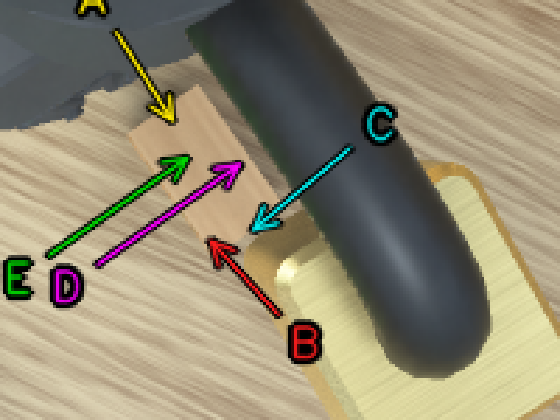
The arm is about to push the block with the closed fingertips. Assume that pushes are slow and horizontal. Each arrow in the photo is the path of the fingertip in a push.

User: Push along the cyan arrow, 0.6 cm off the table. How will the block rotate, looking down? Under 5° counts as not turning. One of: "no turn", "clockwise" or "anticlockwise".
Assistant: clockwise
